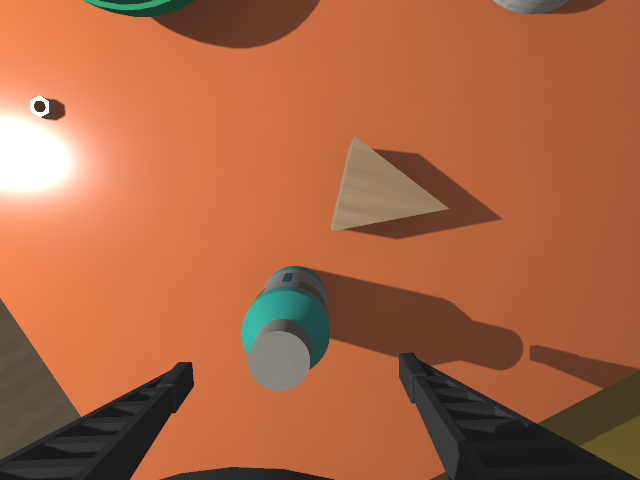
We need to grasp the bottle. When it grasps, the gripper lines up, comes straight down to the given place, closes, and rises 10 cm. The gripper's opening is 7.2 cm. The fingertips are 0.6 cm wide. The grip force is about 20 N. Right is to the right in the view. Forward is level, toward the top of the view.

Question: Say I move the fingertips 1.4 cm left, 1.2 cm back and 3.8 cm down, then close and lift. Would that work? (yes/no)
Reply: yes

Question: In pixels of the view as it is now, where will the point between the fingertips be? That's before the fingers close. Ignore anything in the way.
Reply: (272, 355)

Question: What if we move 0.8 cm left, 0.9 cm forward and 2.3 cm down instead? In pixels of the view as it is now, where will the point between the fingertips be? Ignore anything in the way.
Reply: (281, 322)

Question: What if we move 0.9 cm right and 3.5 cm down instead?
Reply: (319, 332)

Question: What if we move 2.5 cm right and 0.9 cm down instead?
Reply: (364, 357)

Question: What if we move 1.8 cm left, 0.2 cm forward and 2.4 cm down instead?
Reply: (257, 338)

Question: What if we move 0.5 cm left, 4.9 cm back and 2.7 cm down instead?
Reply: (290, 447)

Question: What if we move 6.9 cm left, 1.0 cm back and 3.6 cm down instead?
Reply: (149, 353)

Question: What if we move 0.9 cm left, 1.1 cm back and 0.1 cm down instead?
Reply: (272, 397)

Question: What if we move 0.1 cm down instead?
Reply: (296, 368)
